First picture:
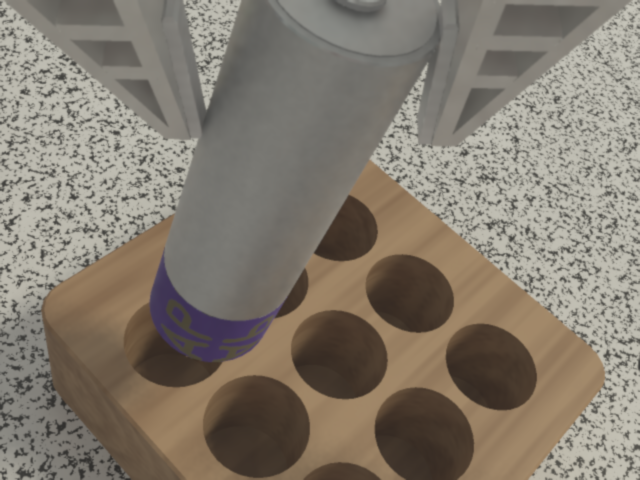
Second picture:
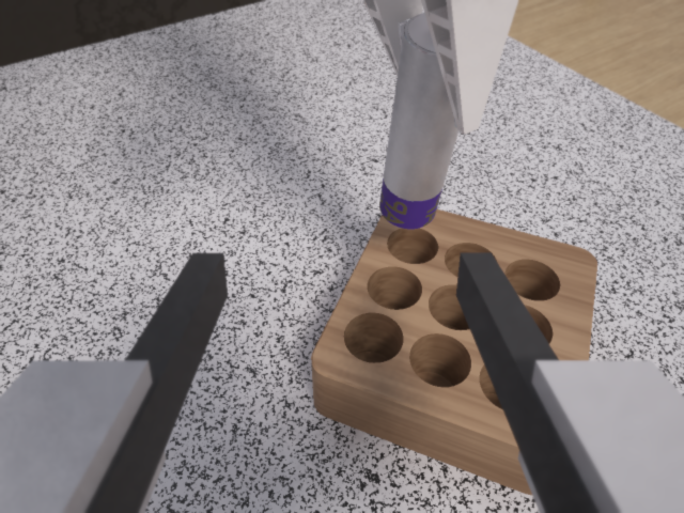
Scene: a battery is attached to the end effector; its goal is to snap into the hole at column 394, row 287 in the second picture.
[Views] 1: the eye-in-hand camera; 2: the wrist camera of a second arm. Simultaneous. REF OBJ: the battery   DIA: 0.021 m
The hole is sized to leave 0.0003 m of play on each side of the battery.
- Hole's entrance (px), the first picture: (257, 424)
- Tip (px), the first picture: (210, 307)
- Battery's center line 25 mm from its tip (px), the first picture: (245, 228)
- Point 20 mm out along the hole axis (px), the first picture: (272, 380)
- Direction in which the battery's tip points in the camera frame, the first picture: [-0.32, 0.54, 0.78]
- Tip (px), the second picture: (407, 207)
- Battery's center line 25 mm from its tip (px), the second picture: (417, 158)
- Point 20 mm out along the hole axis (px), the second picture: (399, 252)
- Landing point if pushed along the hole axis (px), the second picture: (400, 258)
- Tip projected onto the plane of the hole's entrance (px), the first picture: (197, 378)
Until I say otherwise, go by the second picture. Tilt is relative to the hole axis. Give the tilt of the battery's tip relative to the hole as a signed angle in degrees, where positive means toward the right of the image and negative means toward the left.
-2.4°
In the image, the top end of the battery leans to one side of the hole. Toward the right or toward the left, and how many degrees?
Toward the right, 2.4°
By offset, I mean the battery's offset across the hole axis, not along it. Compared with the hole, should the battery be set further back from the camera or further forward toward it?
Further forward
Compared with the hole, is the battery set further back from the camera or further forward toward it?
Further back
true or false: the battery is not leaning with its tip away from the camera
false
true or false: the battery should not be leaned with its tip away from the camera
true
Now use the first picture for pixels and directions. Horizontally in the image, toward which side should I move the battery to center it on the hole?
The right.
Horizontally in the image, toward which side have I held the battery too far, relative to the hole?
The left.
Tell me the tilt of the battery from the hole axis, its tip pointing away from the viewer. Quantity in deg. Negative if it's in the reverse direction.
0.5
